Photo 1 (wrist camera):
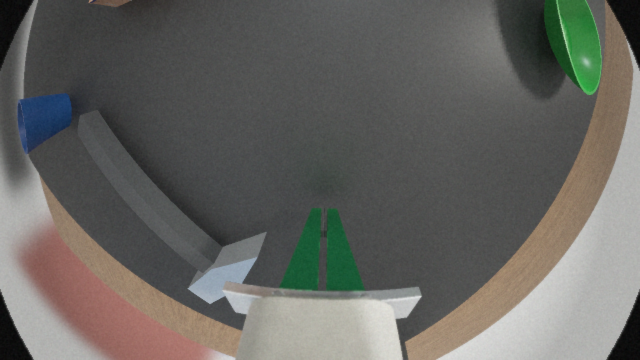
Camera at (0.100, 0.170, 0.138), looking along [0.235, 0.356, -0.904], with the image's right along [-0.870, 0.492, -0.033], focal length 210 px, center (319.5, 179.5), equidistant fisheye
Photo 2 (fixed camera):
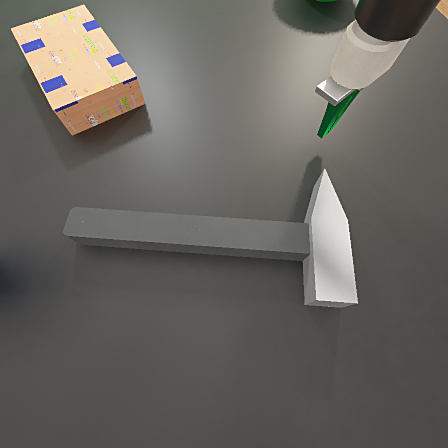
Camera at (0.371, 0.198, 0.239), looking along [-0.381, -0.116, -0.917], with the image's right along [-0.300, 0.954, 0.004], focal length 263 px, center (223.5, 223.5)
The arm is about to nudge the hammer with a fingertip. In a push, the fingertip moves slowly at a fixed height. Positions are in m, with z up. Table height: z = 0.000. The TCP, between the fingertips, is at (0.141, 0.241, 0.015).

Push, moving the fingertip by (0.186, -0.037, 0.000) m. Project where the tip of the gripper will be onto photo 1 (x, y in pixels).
(160, 246)

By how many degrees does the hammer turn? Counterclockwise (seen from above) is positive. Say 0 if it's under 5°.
45
